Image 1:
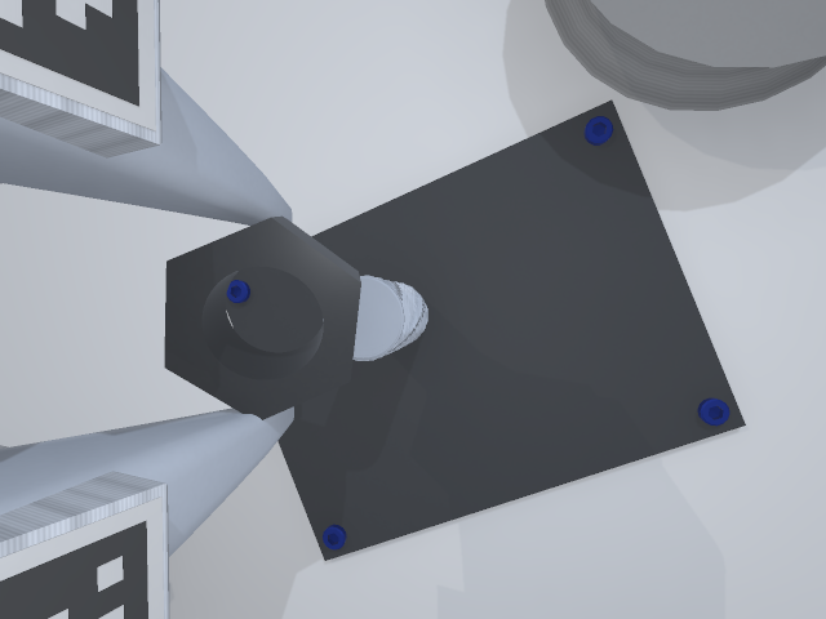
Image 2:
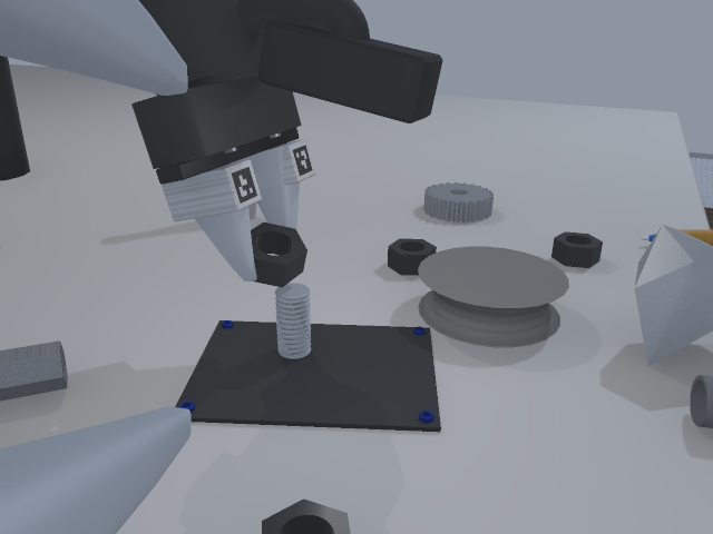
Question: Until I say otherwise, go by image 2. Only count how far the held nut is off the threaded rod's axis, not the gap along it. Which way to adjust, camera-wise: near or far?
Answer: Near.

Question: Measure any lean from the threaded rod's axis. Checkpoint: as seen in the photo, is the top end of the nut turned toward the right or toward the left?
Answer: right

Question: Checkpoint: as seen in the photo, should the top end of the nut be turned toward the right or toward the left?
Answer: left

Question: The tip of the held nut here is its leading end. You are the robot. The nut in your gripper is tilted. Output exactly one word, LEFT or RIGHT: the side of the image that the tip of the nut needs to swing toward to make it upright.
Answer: RIGHT

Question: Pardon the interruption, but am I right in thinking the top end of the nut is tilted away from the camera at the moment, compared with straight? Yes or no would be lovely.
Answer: No

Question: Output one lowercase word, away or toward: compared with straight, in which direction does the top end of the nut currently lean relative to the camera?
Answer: toward

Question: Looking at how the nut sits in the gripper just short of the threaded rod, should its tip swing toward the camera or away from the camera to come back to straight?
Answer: Its tip should swing 19° toward the camera.

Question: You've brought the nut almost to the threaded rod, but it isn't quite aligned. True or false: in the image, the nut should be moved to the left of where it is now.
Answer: False

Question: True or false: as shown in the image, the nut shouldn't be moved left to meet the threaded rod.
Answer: True

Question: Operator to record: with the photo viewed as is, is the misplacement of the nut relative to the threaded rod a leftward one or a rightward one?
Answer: Leftward
